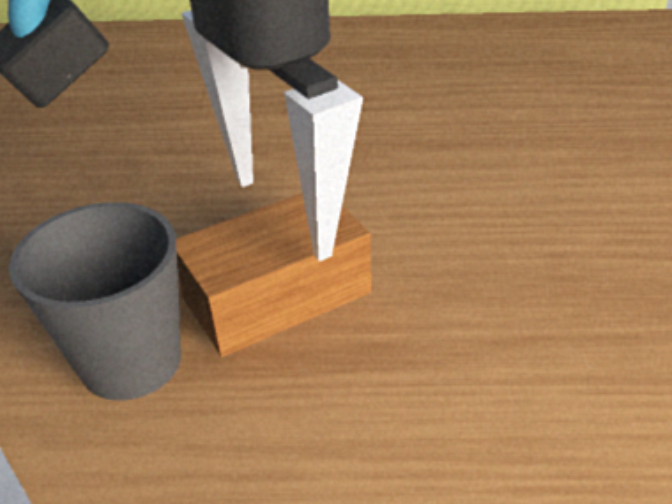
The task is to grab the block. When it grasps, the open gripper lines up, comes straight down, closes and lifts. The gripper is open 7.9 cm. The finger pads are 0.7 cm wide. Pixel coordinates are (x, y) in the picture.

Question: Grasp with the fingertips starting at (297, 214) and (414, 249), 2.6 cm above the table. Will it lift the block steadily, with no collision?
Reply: No.
